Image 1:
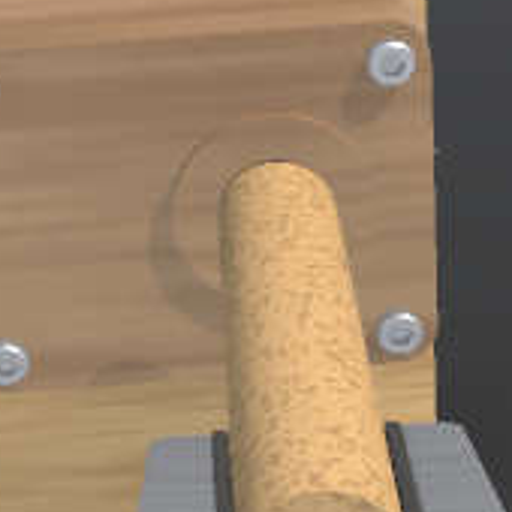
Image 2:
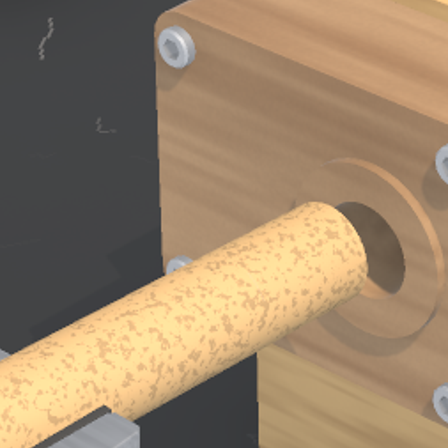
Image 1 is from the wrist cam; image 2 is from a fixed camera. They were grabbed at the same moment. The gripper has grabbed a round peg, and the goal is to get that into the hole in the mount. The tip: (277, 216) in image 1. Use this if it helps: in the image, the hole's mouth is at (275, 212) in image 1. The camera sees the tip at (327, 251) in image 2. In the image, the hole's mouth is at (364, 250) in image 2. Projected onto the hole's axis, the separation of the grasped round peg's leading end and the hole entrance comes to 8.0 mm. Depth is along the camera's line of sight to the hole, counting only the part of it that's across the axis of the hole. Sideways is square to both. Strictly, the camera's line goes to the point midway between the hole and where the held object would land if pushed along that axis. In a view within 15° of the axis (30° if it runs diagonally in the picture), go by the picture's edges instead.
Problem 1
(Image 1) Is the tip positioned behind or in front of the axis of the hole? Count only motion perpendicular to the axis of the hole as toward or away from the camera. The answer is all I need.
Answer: in front
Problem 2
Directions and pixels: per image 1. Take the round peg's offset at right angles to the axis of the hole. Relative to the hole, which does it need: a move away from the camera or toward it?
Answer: away
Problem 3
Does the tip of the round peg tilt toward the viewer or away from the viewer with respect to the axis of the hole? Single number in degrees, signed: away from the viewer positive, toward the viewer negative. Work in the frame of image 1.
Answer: 2
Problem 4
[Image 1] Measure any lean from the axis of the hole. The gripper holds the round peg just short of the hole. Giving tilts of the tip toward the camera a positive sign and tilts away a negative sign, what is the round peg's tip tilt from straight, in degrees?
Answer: -2°
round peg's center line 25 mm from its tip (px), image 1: (289, 310)
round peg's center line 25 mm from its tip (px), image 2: (206, 316)
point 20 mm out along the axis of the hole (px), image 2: (272, 305)
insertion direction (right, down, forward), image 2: [0.62, -0.35, 0.70]
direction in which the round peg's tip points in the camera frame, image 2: [0.63, -0.32, 0.71]
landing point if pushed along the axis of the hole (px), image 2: (364, 230)
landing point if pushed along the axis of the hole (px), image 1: (273, 189)
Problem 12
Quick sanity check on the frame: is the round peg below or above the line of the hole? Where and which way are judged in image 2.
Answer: Above
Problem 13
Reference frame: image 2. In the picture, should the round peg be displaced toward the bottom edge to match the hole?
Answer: Yes
